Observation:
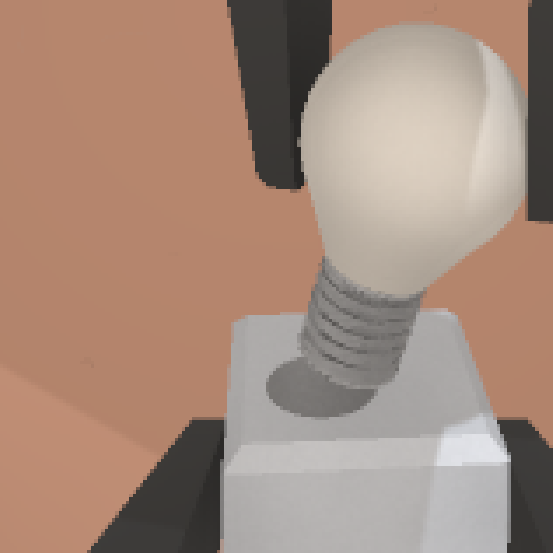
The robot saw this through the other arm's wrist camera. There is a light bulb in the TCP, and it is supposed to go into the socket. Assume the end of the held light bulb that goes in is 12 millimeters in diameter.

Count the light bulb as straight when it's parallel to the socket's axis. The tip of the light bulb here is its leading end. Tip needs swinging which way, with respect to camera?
Toward the camera.
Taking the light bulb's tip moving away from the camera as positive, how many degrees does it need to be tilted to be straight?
-5°
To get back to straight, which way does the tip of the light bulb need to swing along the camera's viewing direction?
Toward the camera
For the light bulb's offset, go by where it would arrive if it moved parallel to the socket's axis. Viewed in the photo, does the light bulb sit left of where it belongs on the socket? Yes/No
No
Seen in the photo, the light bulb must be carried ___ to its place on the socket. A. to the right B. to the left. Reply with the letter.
B
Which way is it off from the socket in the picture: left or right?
Right
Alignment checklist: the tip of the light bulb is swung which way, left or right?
left
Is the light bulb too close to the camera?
Yes.
